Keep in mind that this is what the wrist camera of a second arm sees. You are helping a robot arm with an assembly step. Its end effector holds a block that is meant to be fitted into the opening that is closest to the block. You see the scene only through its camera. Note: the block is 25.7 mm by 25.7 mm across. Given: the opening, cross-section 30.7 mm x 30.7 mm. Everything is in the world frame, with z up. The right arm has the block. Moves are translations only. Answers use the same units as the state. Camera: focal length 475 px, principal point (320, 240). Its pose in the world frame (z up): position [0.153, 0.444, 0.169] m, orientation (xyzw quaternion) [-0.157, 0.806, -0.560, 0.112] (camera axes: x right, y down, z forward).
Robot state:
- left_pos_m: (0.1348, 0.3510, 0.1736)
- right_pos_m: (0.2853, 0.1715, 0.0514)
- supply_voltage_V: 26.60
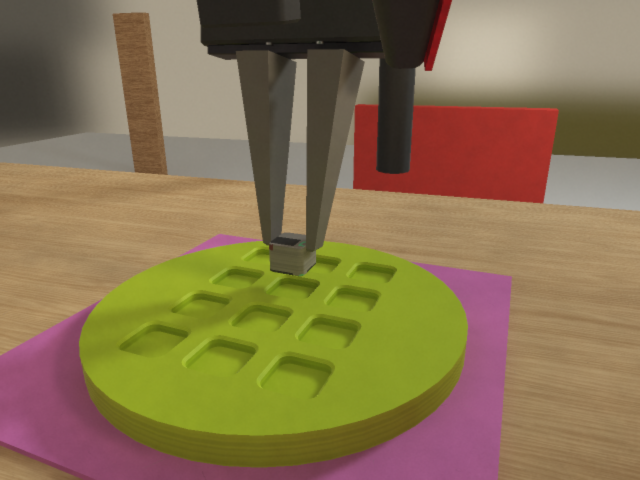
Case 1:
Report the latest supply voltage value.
26.60 V
